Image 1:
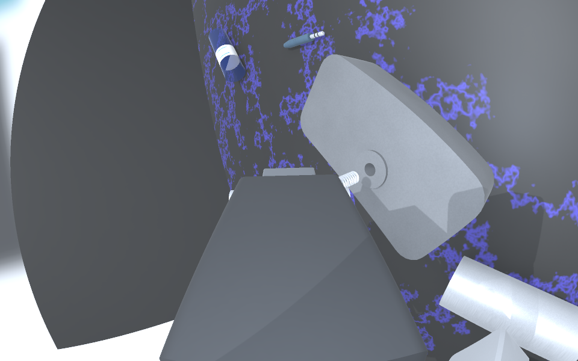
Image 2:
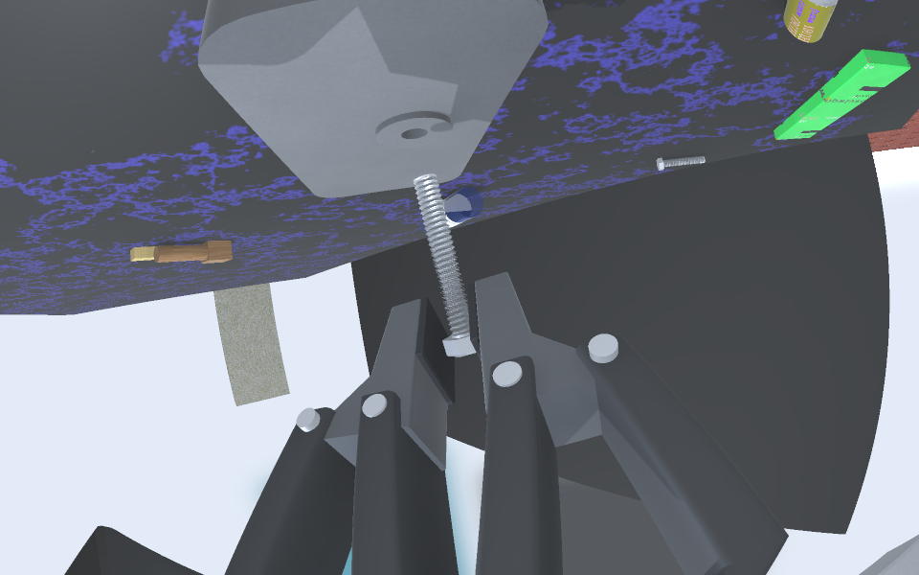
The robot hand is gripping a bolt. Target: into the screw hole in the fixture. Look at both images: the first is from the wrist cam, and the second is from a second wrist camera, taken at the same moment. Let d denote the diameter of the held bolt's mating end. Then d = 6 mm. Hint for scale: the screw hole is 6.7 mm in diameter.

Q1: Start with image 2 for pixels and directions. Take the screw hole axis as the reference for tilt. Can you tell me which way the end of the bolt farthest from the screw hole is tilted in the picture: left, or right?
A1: Right
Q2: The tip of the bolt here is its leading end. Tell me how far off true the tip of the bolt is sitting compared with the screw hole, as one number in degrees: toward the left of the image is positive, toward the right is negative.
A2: 6°
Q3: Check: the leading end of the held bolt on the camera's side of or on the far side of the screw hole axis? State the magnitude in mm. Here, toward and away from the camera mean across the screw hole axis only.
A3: 1 mm to the camera's side
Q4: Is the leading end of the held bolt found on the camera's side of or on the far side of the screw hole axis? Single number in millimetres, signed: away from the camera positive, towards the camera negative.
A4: -1
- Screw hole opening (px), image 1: (369, 169)
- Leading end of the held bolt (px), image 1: (354, 176)
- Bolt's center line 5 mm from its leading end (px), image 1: (347, 180)
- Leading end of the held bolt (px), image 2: (424, 177)
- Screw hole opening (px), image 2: (414, 133)
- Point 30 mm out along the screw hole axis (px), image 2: (430, 253)
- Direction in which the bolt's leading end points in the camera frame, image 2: [-0.24, -0.97, -0.03]
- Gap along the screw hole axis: 12 mm
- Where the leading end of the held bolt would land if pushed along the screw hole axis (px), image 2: (418, 132)
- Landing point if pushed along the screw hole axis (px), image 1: (369, 172)
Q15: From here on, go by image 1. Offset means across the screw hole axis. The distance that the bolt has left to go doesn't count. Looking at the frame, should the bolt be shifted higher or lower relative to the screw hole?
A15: Higher
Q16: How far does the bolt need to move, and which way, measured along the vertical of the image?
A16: 1 mm toward the top
